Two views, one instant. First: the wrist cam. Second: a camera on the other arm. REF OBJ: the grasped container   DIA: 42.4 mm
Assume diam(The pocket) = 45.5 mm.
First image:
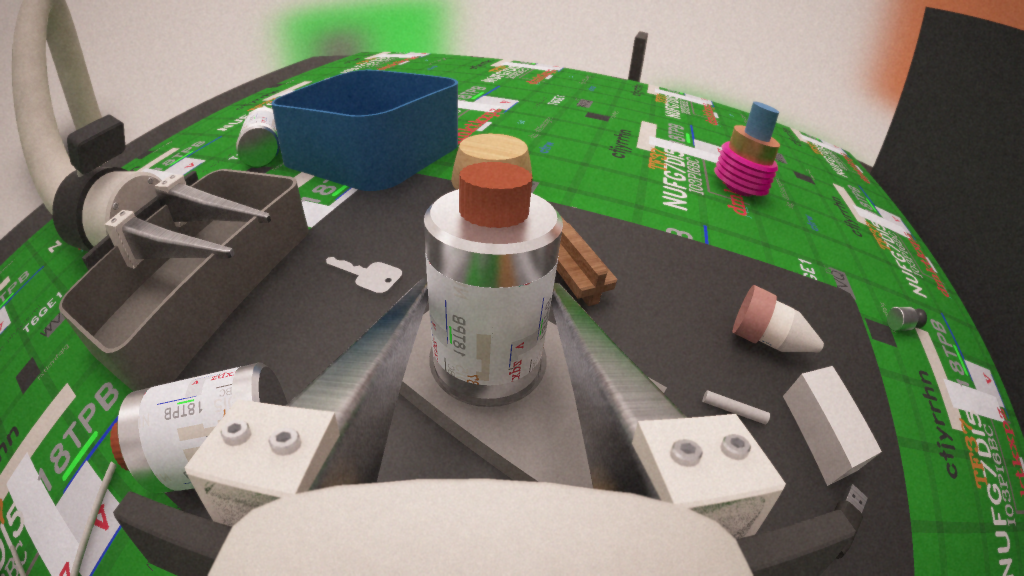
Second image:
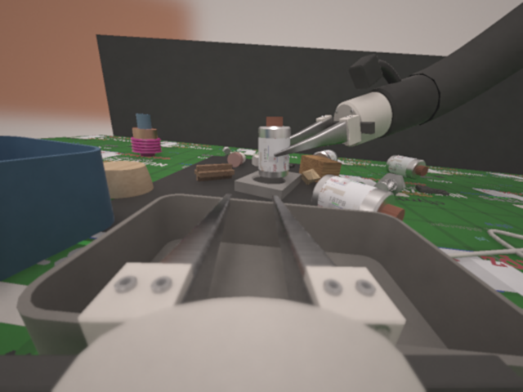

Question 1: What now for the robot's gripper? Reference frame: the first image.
Swing the grasped container's top 5° closer to the camera, pivoting on its bottom. Shift the grasped container 6 mm farther from the camera. Then guide it straight in.
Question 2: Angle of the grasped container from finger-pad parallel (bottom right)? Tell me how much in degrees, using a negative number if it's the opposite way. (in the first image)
-1
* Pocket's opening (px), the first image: (488, 356)
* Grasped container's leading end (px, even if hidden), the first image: (487, 359)
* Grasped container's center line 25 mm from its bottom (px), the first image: (489, 312)
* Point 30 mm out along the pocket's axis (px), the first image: (489, 306)
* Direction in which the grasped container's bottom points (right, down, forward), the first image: [-0.06, 0.79, 0.61]
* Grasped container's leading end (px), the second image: (273, 175)
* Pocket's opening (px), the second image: (268, 179)
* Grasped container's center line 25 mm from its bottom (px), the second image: (273, 157)
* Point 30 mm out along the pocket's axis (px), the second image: (270, 158)
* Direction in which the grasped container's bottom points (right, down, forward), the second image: [0.00, 0.93, 0.37]
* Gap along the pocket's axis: 6 mm
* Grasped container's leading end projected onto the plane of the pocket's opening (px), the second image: (273, 179)
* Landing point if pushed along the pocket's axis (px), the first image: (486, 368)
